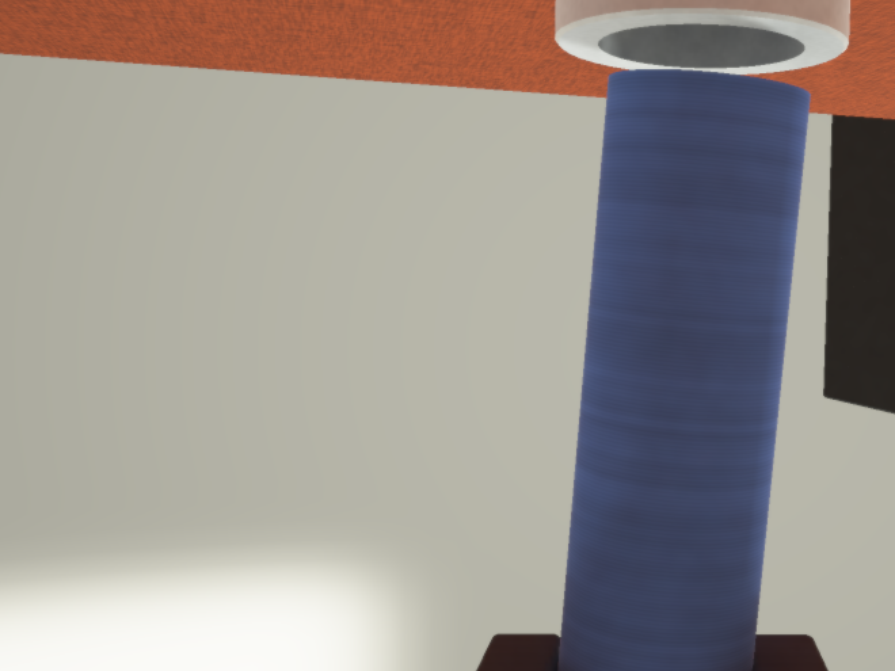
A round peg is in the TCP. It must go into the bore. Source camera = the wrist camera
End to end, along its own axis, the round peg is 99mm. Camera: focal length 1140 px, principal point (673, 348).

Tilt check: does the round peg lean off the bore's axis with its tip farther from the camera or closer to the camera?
Closer
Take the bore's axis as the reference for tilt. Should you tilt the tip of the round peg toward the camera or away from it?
away
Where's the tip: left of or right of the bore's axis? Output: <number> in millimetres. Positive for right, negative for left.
+0.9
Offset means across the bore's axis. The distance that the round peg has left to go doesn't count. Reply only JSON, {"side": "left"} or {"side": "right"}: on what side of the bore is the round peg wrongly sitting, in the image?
{"side": "right"}
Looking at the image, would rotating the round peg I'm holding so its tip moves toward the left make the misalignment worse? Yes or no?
No
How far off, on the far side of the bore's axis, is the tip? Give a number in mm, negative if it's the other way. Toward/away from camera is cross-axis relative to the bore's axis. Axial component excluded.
-0.2
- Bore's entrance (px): (701, 48)
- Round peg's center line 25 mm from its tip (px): (686, 332)
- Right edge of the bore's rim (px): (804, 50)
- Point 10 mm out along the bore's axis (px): (698, 147)
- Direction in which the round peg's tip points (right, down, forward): [0.09, -0.99, -0.09]
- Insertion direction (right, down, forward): [0.02, -1.00, -0.05]
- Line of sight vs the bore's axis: 78°
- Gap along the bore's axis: 3.9 mm
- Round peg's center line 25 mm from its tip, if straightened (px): (703, 333)
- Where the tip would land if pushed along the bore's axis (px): (710, 47)
